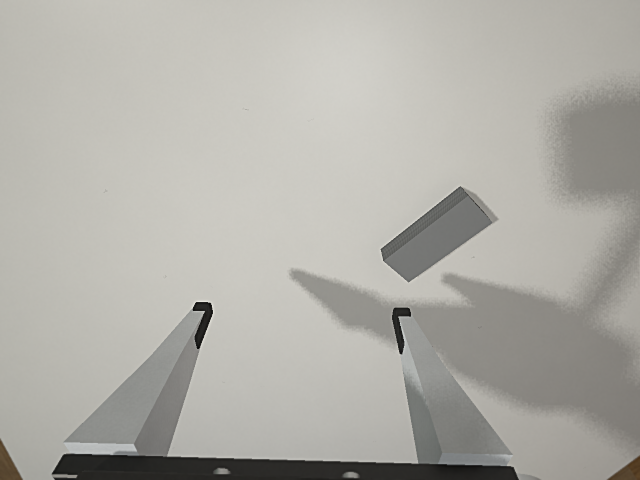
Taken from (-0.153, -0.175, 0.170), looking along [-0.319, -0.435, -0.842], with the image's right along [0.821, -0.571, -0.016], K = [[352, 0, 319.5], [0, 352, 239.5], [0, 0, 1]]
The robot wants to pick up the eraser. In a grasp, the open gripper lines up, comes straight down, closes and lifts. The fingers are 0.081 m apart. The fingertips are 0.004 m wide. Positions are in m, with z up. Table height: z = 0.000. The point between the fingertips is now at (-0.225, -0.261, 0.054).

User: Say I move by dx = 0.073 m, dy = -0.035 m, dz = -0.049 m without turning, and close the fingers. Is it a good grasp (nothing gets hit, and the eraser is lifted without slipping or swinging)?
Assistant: Yes
